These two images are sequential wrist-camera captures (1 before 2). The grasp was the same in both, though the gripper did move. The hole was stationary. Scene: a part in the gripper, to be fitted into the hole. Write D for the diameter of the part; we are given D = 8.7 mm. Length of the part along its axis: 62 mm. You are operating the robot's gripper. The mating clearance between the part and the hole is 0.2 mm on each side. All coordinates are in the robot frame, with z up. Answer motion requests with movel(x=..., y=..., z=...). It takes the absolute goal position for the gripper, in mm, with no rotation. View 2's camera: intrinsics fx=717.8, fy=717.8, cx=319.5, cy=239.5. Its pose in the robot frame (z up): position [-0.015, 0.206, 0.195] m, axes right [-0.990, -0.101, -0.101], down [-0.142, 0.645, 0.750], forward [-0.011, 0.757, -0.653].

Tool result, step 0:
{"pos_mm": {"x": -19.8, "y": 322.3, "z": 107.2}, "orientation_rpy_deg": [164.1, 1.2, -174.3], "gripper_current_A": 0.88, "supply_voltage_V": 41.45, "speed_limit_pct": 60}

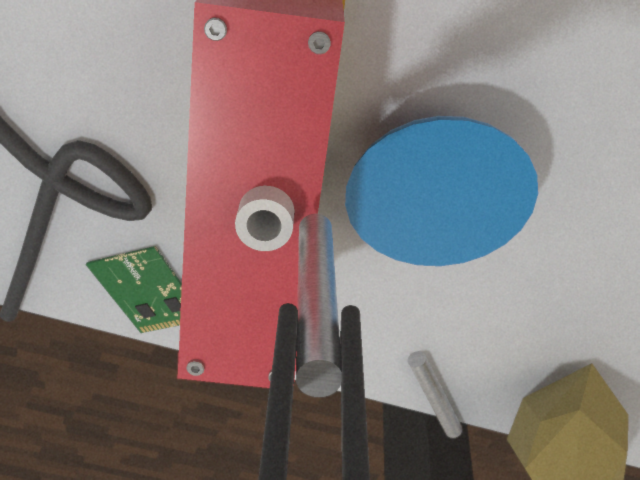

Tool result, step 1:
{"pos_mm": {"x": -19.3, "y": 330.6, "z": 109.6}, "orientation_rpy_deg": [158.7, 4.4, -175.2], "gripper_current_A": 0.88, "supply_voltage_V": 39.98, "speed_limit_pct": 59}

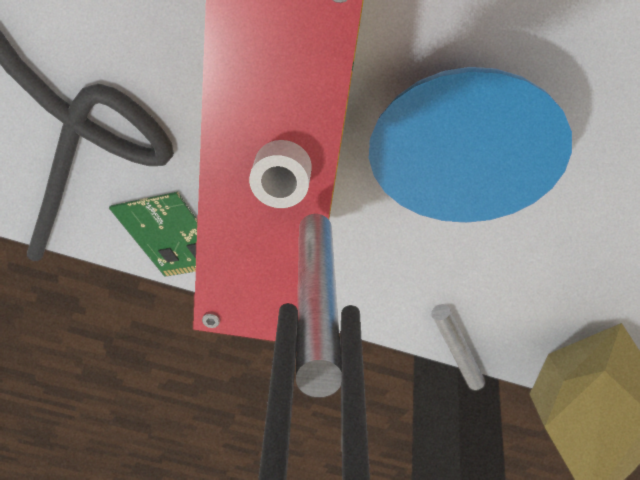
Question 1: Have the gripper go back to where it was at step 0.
movel(x=-19.8, y=322.3, z=107.2)
